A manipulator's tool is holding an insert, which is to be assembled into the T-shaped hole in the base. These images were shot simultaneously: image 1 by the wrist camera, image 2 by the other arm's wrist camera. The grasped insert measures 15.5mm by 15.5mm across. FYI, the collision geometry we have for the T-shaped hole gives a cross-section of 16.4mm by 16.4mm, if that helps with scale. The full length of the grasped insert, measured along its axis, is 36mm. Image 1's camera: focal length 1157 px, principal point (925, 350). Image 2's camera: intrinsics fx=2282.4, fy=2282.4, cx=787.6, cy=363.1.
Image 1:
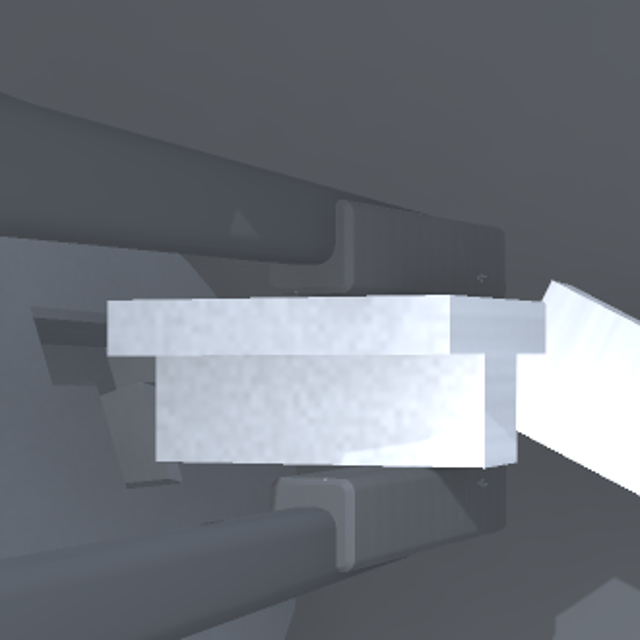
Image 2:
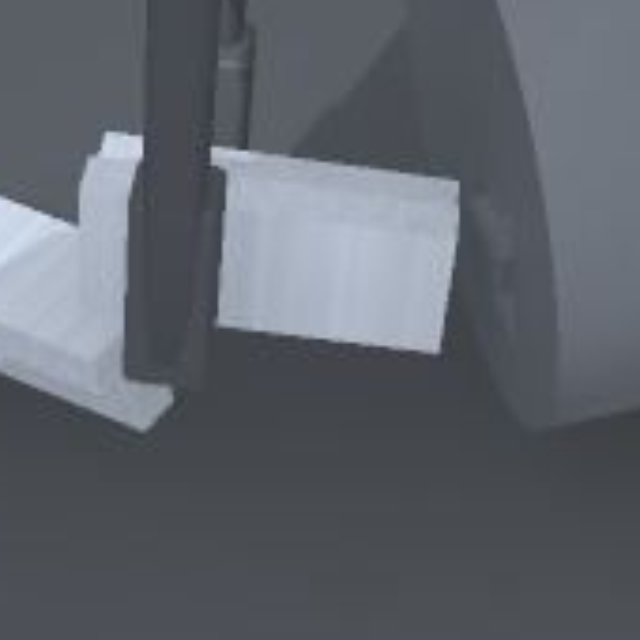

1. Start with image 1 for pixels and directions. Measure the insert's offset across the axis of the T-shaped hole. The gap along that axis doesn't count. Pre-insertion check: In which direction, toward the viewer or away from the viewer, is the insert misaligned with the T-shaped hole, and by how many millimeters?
Away from the viewer, 1.6 mm
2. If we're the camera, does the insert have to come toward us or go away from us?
toward us
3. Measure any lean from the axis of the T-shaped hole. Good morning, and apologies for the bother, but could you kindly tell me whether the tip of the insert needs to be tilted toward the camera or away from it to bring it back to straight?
Toward
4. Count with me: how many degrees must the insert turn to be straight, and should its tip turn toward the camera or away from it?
14 degrees, toward the camera.
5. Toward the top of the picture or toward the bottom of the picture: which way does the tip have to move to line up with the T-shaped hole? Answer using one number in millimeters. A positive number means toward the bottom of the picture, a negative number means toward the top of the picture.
0.1
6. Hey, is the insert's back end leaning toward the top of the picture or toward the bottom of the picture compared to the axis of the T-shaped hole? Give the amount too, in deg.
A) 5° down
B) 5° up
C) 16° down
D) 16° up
C
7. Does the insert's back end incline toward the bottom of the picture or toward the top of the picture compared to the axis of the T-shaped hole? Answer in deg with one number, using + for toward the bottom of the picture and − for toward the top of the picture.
16
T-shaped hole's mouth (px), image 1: (130, 399)
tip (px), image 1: (178, 381)
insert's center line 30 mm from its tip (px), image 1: (445, 381)
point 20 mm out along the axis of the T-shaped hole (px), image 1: (317, 333)
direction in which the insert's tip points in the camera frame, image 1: [-0.98, 0.00, 0.21]
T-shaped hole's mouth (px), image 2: (488, 225)
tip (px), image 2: (452, 247)
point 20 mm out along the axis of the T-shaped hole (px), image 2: (295, 264)
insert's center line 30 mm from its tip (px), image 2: (152, 207)
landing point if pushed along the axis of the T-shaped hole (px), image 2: (490, 240)
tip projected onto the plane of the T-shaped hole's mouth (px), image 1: (141, 394)
